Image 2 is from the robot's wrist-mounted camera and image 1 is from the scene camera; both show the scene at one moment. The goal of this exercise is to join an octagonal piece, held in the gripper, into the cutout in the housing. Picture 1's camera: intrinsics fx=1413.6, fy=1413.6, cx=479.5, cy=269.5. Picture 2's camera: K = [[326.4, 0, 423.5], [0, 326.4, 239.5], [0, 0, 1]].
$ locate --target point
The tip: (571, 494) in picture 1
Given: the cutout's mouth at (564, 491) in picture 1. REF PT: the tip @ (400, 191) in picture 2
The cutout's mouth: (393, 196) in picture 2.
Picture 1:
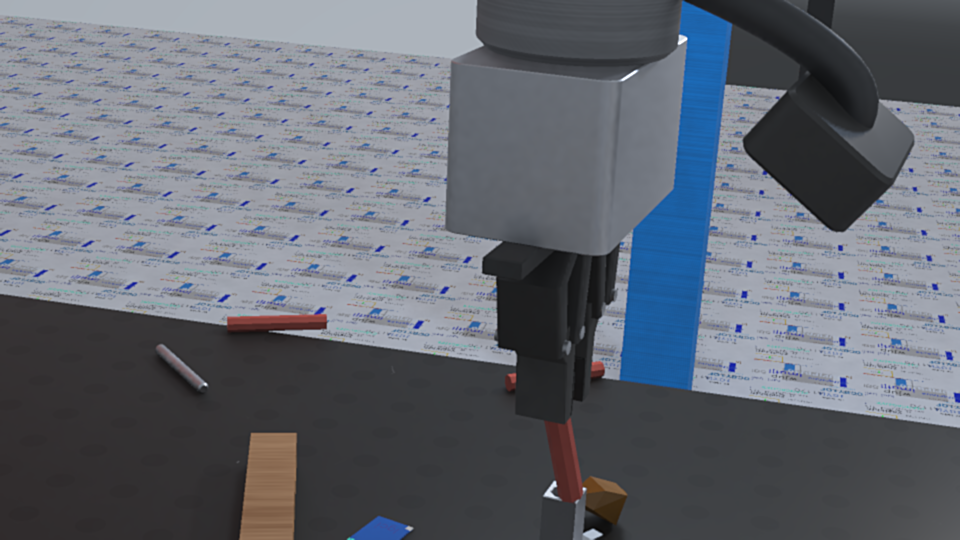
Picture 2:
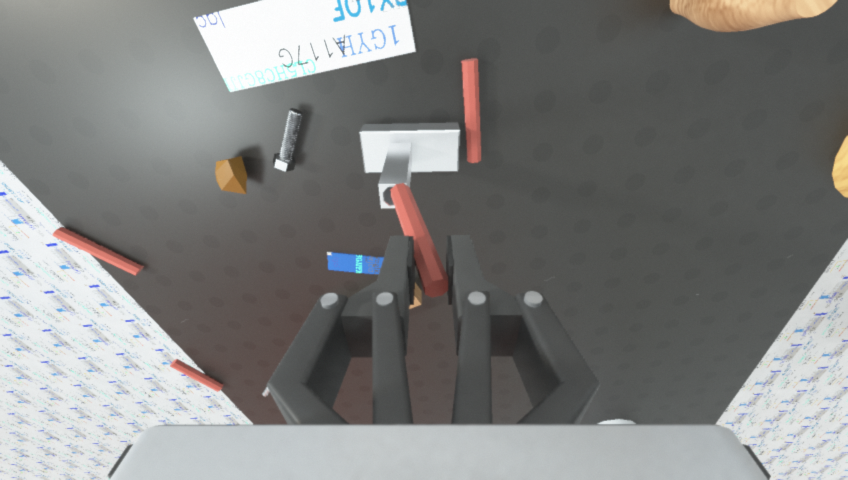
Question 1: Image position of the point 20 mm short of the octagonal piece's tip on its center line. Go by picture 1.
(563, 452)
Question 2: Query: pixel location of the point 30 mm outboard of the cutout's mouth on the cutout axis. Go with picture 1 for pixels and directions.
(570, 419)
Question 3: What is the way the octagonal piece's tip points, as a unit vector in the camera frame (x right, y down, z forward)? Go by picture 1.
[0.17, 0.84, 0.52]
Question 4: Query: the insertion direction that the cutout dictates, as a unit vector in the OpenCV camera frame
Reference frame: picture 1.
[-0.05, 0.94, 0.34]
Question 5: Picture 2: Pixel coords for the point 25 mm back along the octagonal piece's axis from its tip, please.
(412, 224)
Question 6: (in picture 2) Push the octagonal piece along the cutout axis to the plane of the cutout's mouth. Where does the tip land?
(400, 190)
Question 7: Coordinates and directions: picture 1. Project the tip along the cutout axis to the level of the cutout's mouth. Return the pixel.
(570, 497)
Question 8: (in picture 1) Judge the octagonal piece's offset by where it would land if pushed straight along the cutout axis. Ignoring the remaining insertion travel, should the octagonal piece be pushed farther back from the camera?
Yes.
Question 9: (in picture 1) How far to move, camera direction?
4.4 mm away from the camera.
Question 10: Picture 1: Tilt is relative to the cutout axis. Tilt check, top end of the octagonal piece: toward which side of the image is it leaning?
Left
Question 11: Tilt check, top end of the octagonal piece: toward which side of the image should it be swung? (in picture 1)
Right
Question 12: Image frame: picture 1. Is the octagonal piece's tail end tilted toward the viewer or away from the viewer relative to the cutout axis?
Toward
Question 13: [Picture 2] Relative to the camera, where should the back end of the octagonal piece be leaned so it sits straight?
Toward the camera
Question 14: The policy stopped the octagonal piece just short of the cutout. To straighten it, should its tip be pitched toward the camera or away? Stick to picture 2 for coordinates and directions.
Its tip should be pitched away from the camera.
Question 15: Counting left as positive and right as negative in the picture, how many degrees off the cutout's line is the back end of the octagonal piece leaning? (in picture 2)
-17°
